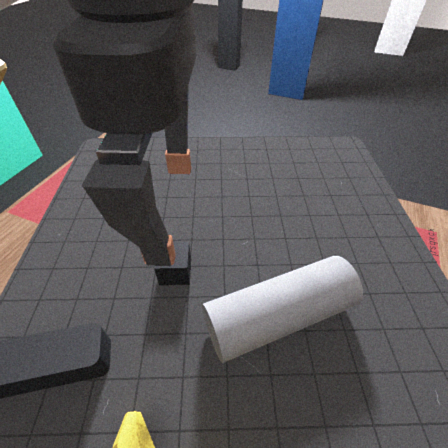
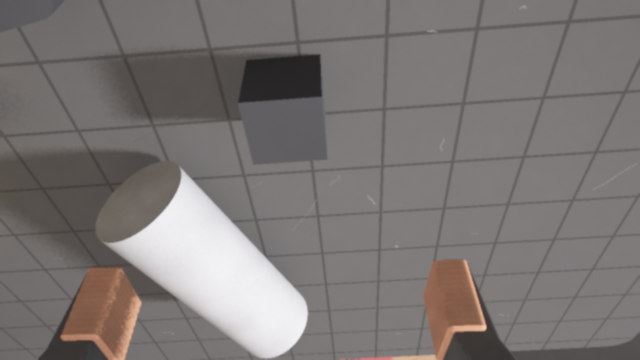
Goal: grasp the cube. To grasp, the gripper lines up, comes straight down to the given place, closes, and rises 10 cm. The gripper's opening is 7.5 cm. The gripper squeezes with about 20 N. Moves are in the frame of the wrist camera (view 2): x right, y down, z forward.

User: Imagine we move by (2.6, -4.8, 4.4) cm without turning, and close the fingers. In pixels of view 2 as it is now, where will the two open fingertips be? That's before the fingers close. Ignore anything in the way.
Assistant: (258, 120) and (470, 116)

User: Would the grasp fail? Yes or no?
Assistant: Yes
